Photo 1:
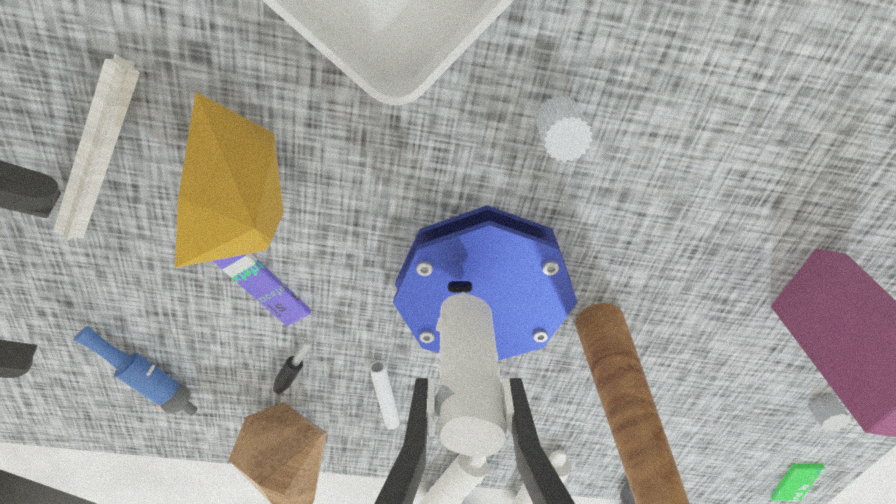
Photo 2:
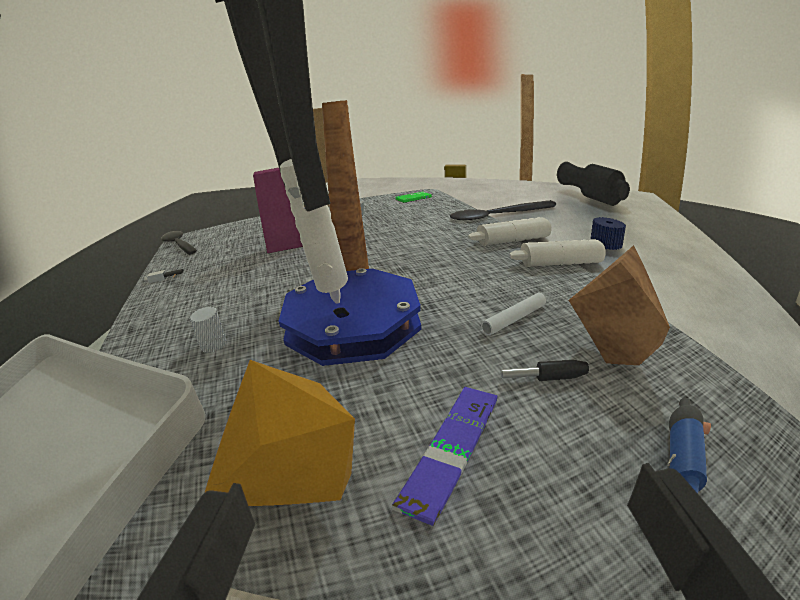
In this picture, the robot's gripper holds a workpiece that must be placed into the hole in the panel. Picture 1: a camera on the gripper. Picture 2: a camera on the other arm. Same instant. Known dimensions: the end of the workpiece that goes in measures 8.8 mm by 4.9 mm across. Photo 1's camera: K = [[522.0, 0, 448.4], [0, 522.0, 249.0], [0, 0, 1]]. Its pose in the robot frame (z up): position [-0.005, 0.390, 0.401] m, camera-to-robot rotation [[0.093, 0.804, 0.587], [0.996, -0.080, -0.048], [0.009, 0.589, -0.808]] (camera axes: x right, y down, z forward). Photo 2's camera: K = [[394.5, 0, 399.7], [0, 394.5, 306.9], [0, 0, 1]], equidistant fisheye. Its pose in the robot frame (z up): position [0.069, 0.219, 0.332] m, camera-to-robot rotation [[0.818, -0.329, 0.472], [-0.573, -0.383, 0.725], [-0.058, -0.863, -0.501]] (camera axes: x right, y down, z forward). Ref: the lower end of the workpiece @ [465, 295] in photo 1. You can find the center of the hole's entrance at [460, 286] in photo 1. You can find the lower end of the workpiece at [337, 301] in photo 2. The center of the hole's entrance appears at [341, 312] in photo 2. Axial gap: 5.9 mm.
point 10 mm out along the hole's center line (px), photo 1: [460, 302]
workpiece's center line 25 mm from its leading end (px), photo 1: [467, 332]
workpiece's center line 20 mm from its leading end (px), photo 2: [327, 267]
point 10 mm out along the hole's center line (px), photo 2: [338, 295]
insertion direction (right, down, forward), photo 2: [0.06, 0.86, 0.50]
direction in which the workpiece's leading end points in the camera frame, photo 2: [0.17, 0.81, 0.56]
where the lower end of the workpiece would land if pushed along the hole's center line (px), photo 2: [339, 310]
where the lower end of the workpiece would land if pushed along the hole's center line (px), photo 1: [465, 286]
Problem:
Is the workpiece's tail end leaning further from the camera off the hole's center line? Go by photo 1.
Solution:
no
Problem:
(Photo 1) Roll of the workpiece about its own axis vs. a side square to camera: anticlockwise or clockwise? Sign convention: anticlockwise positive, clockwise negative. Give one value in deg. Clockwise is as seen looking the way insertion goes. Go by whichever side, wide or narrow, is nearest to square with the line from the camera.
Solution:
-25
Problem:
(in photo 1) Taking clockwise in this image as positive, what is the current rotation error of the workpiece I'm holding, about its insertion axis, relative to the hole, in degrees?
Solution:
+22°
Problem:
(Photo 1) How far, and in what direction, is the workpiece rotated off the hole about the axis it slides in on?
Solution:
22 degrees clockwise
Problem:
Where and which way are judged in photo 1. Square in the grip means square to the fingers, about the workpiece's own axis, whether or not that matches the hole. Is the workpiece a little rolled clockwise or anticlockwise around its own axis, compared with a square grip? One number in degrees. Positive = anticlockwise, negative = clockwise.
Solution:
-22
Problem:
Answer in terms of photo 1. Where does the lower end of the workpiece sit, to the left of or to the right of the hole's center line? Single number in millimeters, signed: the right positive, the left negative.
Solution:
2.1
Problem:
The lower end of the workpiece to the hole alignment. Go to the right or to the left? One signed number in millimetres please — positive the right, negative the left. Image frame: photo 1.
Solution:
-2.1
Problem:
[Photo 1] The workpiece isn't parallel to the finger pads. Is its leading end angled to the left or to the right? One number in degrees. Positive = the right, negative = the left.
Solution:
0
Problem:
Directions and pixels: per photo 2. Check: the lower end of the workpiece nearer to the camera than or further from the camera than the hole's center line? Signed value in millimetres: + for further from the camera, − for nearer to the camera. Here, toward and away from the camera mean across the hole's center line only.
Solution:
2.0
